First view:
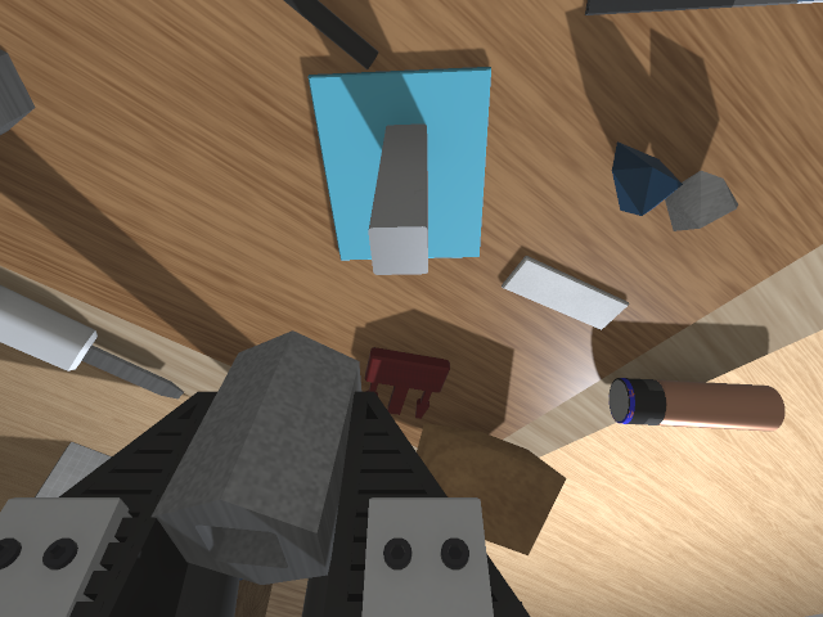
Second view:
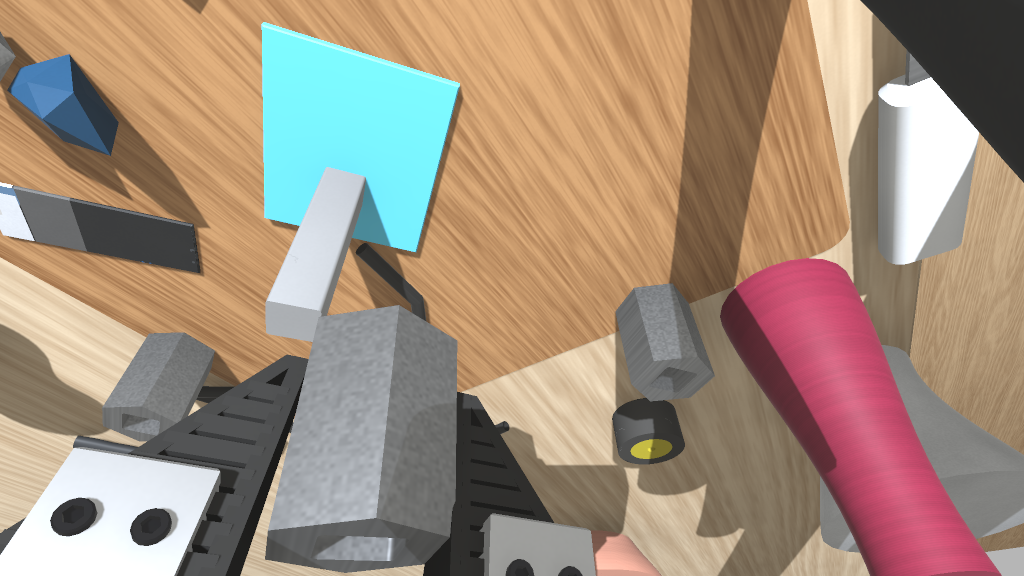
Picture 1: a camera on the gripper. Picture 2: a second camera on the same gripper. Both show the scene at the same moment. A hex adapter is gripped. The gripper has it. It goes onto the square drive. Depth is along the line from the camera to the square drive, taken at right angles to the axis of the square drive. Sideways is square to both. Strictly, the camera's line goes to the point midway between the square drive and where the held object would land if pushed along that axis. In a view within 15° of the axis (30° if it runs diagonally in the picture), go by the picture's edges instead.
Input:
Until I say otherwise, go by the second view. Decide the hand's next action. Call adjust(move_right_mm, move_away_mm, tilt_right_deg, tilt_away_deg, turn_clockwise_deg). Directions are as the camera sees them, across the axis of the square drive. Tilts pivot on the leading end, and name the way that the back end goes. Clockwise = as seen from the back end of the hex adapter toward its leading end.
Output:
adjust(-19.9, 22.9, -4, -3, -3)
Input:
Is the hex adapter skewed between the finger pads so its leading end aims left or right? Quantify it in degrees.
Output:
5° left
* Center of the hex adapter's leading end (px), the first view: [303, 380]
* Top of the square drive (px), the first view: [399, 251]
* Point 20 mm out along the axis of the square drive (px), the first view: [394, 312]
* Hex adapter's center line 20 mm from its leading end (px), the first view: [275, 457]
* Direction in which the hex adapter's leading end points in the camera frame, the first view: [0.09, -0.63, 0.77]
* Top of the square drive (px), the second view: [293, 322]
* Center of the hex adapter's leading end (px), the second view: [383, 349]
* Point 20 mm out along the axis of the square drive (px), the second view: [266, 392]
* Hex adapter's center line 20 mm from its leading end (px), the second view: [371, 444]
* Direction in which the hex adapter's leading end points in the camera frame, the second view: [-0.06, -0.75, 0.66]
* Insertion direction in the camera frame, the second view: [-0.02, -0.71, 0.71]
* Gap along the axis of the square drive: 19.0 mm
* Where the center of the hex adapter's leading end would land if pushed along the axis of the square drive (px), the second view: [397, 283]
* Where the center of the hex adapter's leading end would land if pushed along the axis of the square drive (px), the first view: [318, 321]
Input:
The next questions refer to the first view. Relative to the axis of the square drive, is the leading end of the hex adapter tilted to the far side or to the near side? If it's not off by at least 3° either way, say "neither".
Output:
neither
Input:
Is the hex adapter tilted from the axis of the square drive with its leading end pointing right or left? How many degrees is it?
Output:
4° right
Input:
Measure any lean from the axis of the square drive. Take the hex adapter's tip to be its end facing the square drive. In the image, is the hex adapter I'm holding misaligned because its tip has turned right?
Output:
Yes
